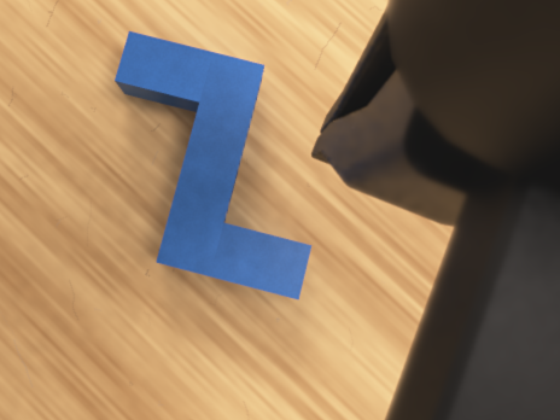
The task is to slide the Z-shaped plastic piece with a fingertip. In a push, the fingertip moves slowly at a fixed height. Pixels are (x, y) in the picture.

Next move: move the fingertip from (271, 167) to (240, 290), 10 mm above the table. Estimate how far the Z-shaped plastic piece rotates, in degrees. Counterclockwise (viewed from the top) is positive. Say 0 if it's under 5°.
-15
